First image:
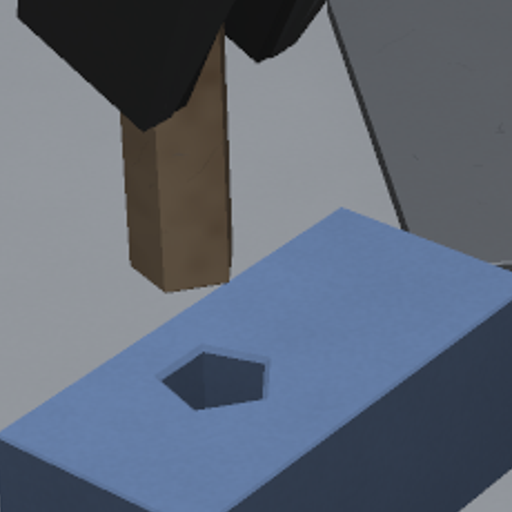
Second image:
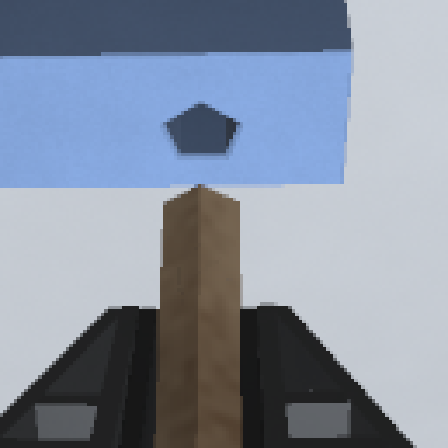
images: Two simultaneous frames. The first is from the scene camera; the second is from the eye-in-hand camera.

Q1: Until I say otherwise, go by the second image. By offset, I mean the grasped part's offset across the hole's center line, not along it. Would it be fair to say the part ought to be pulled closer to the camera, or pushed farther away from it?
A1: pulled
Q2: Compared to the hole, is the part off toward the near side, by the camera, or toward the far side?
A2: Toward the far side, 3.7 mm.
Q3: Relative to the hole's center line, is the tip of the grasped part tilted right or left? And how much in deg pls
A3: 0°
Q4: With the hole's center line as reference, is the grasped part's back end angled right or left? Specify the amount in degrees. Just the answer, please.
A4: 0°
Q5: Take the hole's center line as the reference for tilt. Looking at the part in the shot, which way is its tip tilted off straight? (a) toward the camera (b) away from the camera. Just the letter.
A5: a
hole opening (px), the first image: (217, 376)
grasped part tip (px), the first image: (185, 267)
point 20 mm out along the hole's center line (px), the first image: (213, 201)
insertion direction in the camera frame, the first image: [0.02, 0.79, 0.61]
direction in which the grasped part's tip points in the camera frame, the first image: [0.04, 0.80, 0.60]
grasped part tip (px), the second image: (201, 209)
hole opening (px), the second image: (201, 134)
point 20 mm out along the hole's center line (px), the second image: (200, 237)
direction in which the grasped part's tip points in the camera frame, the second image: [-0.02, -0.67, 0.75]
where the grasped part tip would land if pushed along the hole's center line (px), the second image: (202, 153)
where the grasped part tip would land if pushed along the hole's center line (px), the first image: (189, 364)
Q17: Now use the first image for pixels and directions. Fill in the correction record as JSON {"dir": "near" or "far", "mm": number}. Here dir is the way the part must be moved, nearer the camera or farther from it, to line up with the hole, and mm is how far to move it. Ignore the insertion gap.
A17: {"dir": "near", "mm": 2.4}
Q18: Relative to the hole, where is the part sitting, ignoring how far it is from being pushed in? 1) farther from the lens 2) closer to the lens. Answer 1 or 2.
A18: 1
